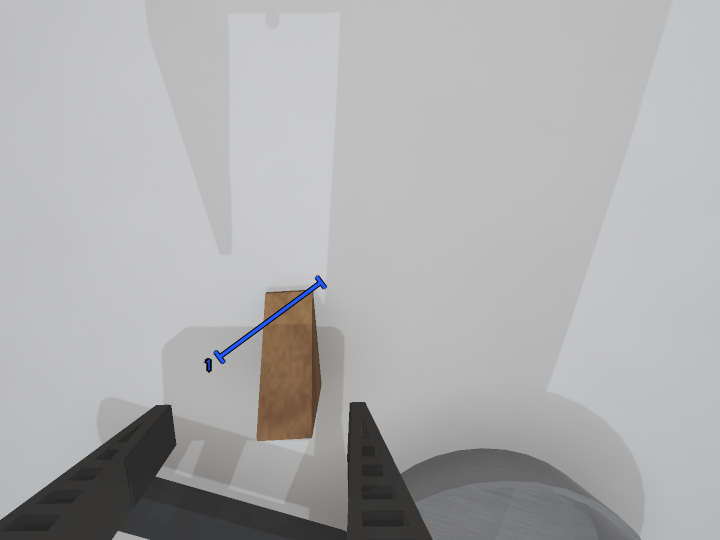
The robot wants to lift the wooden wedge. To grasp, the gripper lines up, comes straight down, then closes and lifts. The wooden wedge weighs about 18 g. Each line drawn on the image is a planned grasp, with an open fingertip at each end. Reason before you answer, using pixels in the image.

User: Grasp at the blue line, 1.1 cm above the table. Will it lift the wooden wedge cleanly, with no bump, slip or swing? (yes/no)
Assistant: Open fingertips: (219, 357) and (320, 282)
Way in: clear.
The fingers overlap it by 1.0 cm from their tips.
They meet a corner or a slope.
That's too steep for friction to hold.
Answer: no
